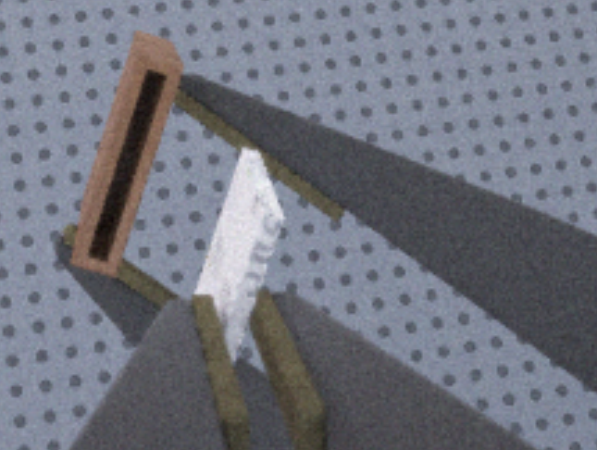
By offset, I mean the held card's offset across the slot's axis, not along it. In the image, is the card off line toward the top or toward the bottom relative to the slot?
Toward the bottom
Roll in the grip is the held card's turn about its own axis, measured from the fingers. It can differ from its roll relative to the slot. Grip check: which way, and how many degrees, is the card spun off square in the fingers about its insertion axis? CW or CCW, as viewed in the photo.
CW 20°
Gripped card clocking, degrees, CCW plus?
-20°
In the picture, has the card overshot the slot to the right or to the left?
It has overshot to the right.
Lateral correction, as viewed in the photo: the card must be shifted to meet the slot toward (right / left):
Left
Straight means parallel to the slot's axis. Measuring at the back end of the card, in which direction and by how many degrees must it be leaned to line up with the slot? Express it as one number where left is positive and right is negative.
-2°
